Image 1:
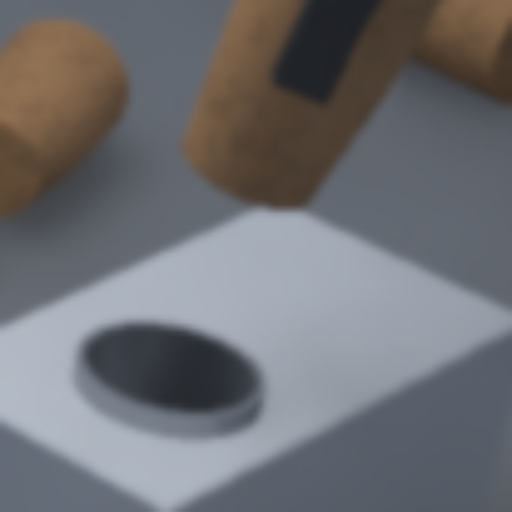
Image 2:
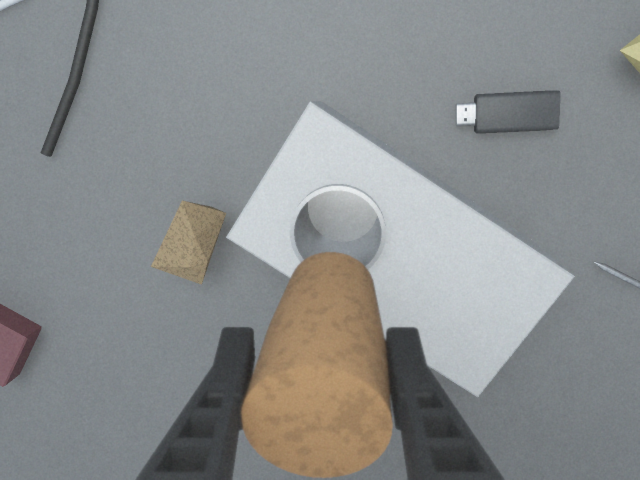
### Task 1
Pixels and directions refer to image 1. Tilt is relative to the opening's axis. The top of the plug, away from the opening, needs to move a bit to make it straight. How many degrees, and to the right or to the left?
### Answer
14.8° to the left
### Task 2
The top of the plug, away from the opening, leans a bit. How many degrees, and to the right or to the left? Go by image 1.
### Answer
14.8° to the right
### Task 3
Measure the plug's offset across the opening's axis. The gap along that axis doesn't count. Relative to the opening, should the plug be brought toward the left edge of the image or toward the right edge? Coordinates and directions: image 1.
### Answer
It should be brought toward the left edge.
